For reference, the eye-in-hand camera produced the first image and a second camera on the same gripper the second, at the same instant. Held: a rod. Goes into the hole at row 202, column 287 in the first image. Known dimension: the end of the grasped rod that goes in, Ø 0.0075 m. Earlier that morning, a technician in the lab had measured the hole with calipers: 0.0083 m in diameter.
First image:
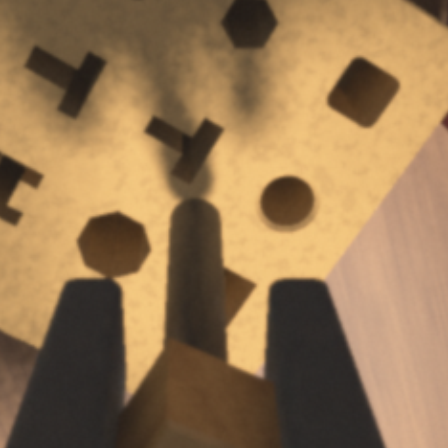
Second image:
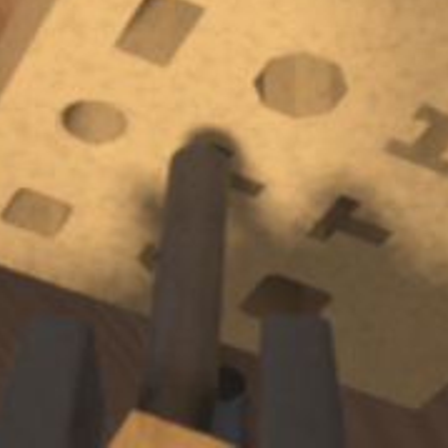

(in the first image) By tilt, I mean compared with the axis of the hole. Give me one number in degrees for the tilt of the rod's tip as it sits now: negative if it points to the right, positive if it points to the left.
-2°
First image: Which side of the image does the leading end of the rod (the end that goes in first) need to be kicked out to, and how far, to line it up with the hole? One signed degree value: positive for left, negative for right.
2°
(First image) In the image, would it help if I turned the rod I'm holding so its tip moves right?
No
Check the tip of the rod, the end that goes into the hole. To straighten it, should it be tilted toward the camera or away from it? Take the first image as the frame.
Away from it
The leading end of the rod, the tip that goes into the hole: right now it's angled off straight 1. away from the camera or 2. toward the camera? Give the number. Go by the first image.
2
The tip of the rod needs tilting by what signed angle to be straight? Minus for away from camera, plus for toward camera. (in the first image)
-7°
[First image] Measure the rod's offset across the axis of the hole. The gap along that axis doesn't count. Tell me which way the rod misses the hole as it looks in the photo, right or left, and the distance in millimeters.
Left, 14 millimeters
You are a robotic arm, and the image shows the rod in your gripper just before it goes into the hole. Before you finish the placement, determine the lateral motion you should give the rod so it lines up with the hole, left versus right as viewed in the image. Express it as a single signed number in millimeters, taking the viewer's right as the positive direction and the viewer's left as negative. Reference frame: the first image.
+14 mm
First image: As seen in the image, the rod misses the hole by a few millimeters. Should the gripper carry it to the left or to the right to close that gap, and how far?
To the right, 14 mm
